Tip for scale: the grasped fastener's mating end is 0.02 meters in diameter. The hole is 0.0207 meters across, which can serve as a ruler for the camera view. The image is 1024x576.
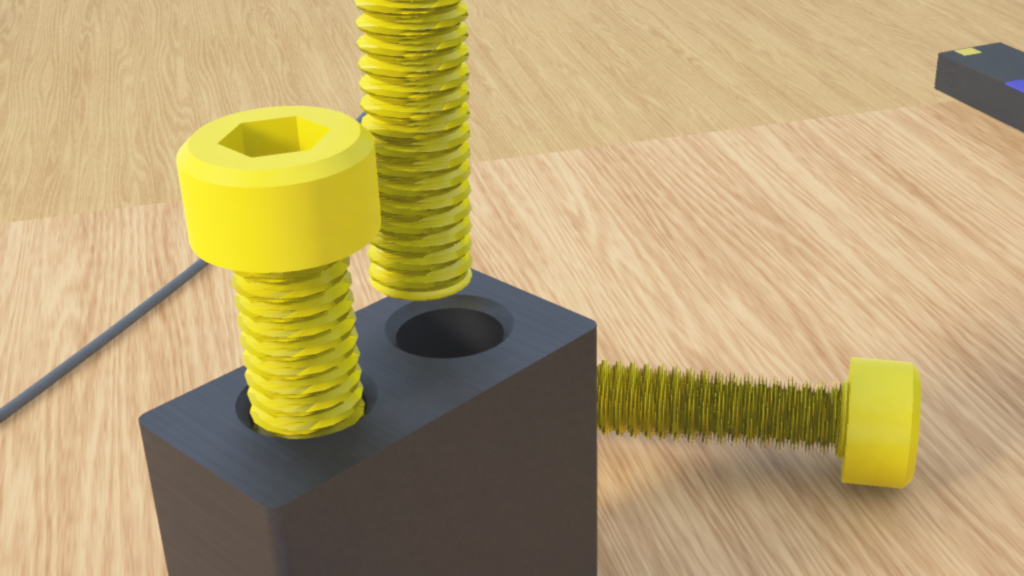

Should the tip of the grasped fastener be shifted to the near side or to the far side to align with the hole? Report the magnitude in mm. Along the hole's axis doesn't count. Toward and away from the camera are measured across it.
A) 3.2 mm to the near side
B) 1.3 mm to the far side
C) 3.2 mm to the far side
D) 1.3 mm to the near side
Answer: A
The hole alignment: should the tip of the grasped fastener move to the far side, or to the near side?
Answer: Near side
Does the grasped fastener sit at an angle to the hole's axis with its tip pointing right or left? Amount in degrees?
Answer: 2° left
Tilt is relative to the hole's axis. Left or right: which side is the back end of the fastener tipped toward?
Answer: Right
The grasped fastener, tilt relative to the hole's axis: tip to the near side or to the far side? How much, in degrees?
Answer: 1° to the near side
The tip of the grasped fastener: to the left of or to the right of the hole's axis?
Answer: Left
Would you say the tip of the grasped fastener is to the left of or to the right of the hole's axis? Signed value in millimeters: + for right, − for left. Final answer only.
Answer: -4.8
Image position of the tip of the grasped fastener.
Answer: [420, 279]
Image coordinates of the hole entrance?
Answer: [449, 325]
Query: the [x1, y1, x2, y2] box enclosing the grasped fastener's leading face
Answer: [373, 259, 467, 300]
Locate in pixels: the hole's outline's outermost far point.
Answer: [447, 299]
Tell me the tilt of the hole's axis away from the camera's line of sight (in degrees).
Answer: 61
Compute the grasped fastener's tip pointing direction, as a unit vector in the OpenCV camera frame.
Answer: [0.00, 0.89, 0.45]
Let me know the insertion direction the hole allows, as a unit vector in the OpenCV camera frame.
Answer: [0.03, 0.88, 0.47]
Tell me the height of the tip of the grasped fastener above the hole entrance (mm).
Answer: 8.5
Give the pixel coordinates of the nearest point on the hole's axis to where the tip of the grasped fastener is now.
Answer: [446, 285]
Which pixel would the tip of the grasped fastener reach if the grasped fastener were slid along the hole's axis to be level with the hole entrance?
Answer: [423, 318]
